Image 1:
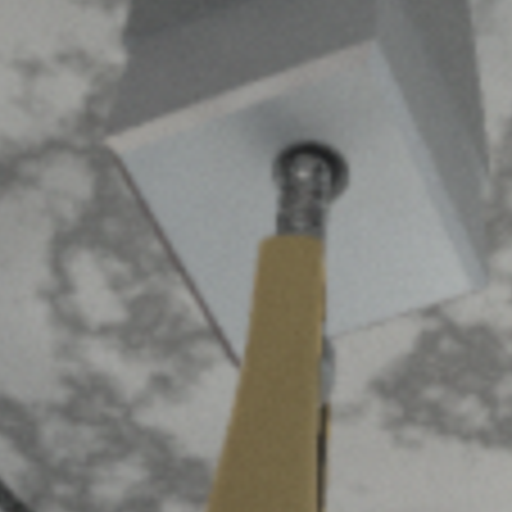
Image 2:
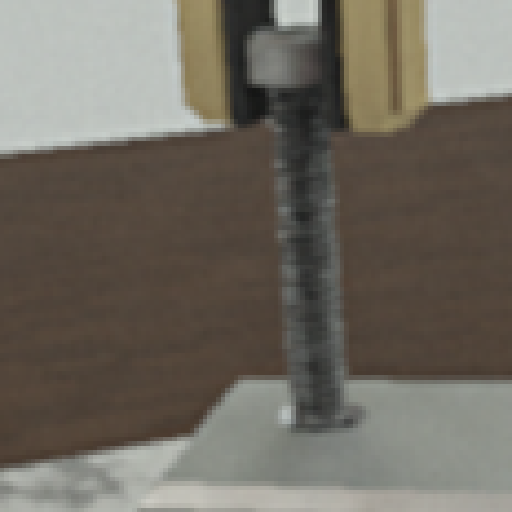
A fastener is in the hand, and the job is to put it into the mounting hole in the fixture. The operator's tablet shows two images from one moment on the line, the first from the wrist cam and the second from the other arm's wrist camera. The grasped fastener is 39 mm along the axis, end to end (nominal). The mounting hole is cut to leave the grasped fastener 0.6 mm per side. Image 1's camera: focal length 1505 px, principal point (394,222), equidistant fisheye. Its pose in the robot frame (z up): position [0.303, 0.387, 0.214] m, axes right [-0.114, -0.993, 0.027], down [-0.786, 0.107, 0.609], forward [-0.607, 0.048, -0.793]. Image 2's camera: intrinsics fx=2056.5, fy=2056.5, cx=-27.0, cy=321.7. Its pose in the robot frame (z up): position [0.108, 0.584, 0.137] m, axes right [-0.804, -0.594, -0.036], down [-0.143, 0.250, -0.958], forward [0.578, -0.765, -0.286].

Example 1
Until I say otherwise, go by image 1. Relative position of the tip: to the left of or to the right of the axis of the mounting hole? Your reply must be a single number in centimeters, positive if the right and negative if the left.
-0.05
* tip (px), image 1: (306,174)
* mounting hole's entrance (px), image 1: (310,174)
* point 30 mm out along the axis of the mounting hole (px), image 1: (297,326)
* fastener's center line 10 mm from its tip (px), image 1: (302,220)
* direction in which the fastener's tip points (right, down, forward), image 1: [0.00, -0.55, 0.83]
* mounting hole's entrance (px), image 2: (322,416)
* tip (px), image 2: (319,416)
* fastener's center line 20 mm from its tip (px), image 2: (307,224)
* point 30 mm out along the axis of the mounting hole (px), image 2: (304,125)
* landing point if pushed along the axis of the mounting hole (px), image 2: (319,417)
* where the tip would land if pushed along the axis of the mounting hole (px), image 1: (306,174)

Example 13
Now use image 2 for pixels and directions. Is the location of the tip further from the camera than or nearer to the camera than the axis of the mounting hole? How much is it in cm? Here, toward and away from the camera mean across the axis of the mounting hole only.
0.04 cm nearer
